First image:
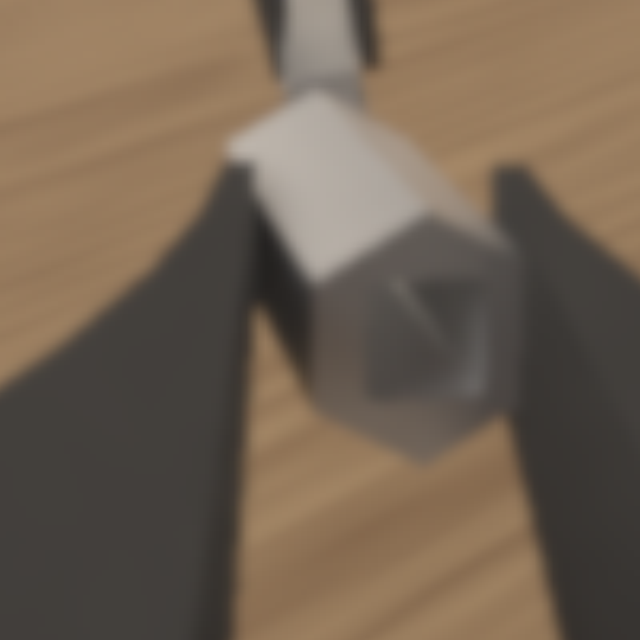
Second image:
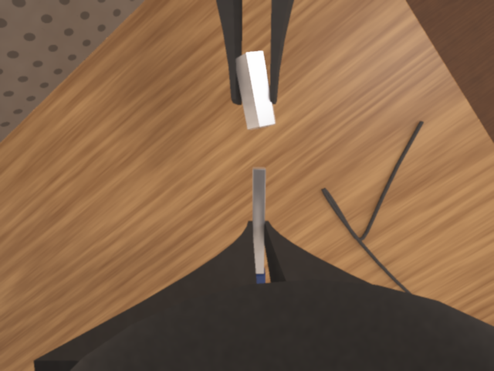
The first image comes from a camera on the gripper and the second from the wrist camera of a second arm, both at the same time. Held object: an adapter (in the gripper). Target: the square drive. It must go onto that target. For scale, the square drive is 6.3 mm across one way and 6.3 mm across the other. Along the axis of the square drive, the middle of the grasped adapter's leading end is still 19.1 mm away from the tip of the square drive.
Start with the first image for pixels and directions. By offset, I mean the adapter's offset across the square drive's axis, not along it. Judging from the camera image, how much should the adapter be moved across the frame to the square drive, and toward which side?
1 mm toward the right

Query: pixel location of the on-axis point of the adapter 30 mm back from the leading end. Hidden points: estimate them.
(425, 339)

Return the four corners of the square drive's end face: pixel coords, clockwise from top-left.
(287, 88), (355, 76), (367, 142), (300, 154)

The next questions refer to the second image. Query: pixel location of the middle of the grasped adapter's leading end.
(262, 127)

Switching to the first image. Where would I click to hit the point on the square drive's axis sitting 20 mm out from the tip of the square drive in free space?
(331, 181)

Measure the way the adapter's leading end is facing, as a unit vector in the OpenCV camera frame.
[-0.21, -0.11, 0.97]

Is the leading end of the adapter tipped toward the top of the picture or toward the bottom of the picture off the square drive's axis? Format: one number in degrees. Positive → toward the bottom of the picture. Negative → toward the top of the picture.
0

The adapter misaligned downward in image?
Yes

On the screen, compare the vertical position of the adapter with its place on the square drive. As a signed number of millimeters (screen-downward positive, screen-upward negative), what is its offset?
+1 mm

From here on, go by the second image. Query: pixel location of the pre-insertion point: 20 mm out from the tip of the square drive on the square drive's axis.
(259, 125)

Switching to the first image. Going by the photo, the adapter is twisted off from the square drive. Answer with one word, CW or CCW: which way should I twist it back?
CCW

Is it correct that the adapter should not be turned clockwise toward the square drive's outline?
Yes

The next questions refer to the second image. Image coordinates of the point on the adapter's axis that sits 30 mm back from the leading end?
(249, 58)

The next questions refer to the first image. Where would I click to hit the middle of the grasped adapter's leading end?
(313, 190)

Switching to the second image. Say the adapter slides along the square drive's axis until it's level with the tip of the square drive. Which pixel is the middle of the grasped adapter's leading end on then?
(261, 167)

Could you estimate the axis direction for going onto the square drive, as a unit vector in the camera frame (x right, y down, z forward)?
[0.00, 0.97, 0.25]

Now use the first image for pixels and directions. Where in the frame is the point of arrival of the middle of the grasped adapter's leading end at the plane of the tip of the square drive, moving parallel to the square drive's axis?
(312, 125)

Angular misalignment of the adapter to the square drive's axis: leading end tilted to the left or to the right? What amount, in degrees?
left, 11°

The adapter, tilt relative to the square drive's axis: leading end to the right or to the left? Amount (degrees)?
left, 11°

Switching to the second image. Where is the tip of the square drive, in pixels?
(259, 167)

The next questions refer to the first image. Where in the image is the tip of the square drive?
(327, 115)

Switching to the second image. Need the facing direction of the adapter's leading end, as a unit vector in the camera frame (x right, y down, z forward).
[0.20, 0.96, 0.20]

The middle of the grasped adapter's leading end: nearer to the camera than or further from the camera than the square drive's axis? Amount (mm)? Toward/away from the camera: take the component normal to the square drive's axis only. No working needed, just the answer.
further, 1 mm
